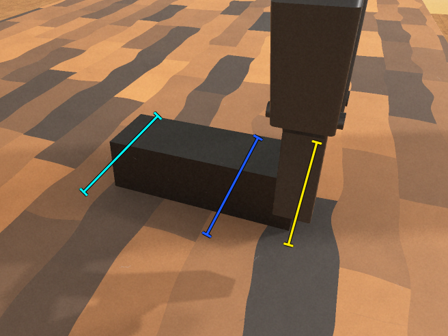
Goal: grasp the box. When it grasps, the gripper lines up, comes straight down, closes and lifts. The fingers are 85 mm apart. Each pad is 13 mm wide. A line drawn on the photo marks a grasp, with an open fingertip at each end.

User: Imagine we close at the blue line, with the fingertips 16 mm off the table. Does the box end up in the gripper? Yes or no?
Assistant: Yes
